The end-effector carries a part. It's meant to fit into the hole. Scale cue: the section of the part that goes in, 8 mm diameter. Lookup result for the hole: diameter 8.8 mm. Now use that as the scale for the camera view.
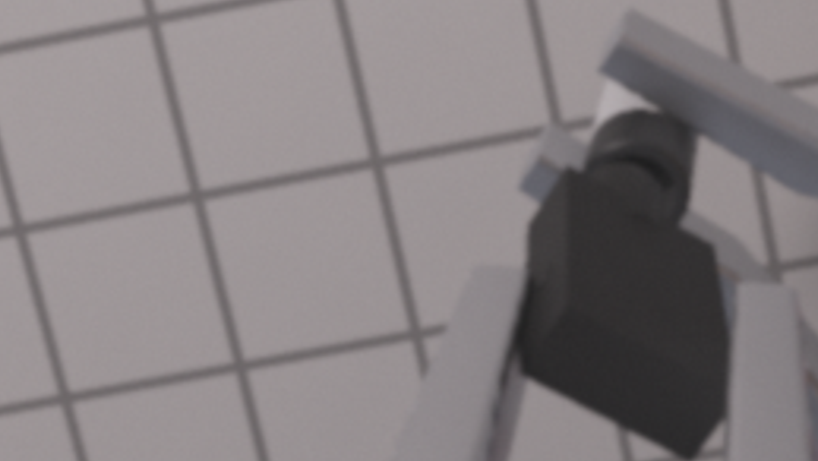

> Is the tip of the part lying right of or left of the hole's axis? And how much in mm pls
1.4 mm left
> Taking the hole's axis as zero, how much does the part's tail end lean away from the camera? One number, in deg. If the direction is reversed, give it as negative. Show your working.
Tip at (619, 198)
30 mm back along its center line: (629, 374)
If it were straight, that would be at (578, 379)
The difference has a component of 13.8 px towards the camera
At about 10.76 px/mm, that's 13.8 / 10.76 = 1.3 mm
Its tail end leans asin(1.3 / 30) = 2° that way, so its tip points away from the camera
Answer: -2
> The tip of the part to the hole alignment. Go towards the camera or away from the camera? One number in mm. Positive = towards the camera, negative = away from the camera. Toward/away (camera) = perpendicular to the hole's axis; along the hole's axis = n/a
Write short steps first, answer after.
Tip at (619, 198), hole at (634, 192)
Gap along the axis ≈ 12.0 mm
Pushed straight in, it lands at (631, 142)
Its miss has a component of 48.5 px towards the camera
Scale that way ≈ 8.62 px/mm
Offset = 48.5 / 8.62 = 5.6 mm
Answer: -5.6
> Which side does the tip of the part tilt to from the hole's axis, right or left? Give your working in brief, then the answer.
Tip at (619, 198)
30 mm back along its center line: (629, 374)
If it were straight, that would be at (578, 379)
The difference has a component of 49.1 px right
At about 12.72 px/mm, that's 49.1 / 12.72 = 3.9 mm
Its tail end leans asin(3.9 / 30) = 7° that way, so its tip points left
Answer: Left
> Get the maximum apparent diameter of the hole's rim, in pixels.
84
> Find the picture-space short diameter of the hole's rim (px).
74
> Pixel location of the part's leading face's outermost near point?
(626, 163)
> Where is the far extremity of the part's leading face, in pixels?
(611, 233)
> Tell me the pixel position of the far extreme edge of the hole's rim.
(626, 229)
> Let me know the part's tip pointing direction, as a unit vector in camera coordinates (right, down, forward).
[-0.02, -0.32, 0.95]
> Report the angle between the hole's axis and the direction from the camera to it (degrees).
29
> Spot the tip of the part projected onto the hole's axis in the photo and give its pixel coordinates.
(622, 251)
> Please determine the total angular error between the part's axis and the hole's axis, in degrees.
8
